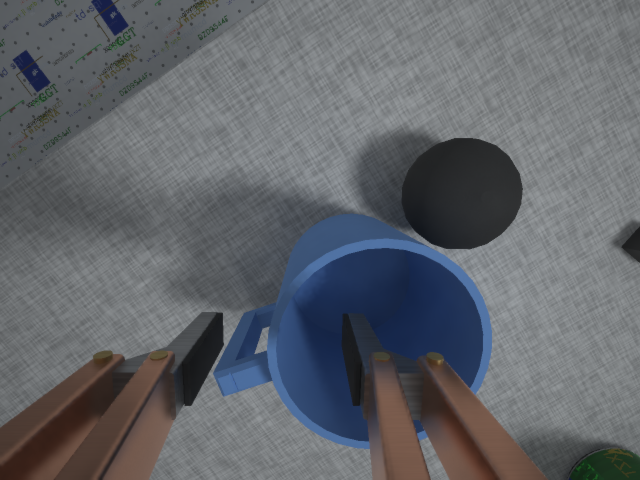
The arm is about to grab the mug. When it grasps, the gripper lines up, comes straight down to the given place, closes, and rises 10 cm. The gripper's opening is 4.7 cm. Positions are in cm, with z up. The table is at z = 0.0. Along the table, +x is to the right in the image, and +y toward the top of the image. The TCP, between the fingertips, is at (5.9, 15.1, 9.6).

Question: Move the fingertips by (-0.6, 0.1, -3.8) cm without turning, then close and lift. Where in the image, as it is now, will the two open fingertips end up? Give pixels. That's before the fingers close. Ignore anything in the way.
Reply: (230, 294) and (323, 295)

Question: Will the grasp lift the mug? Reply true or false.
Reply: true
